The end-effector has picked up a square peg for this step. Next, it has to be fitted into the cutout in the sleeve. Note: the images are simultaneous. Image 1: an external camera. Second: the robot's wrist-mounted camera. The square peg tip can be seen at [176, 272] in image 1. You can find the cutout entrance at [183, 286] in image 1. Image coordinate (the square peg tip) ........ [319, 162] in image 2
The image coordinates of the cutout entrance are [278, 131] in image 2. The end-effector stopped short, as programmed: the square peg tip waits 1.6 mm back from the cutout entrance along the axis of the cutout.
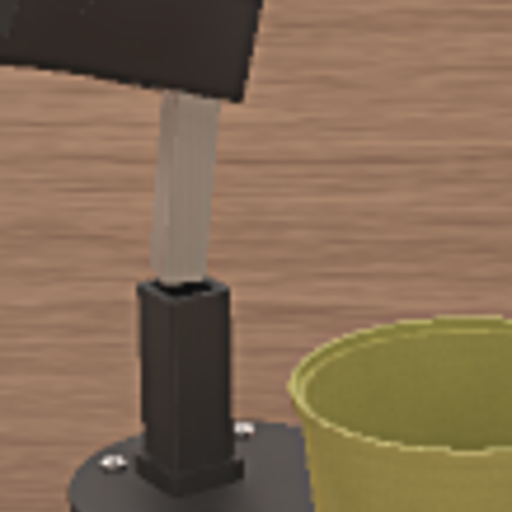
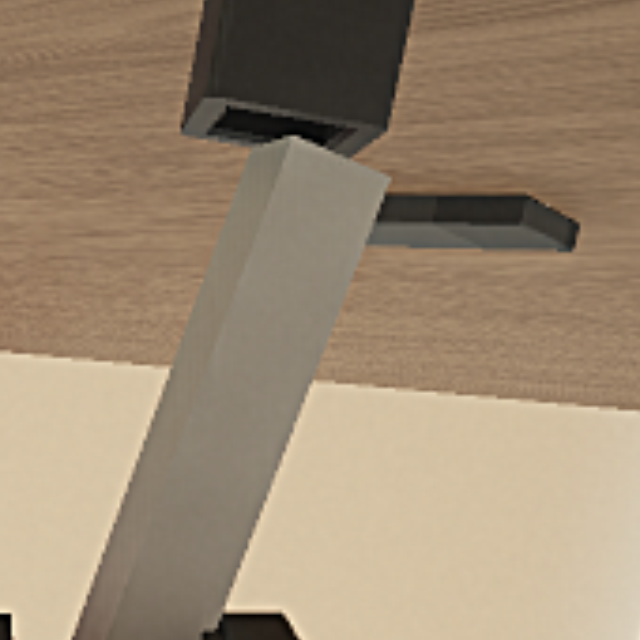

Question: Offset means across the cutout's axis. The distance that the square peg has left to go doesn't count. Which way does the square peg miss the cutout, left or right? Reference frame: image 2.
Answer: right
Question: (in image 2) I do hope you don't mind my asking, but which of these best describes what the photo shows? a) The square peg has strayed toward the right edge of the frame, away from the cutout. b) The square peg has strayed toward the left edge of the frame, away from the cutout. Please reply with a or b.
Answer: a
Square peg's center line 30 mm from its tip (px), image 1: [187, 141]
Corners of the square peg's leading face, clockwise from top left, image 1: [148, 264], [190, 259], [205, 280], [163, 285]
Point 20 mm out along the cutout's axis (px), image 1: [180, 194]
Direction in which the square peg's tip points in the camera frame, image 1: [-0.03, 0.83, 0.56]
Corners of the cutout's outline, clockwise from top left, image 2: [232, 108], [350, 129], [320, 153], [211, 133]
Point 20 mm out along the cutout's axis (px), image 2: [230, 375]
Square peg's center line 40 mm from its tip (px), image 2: [150, 609]
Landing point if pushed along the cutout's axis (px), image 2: [323, 142]
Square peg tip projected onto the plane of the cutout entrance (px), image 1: [177, 279]
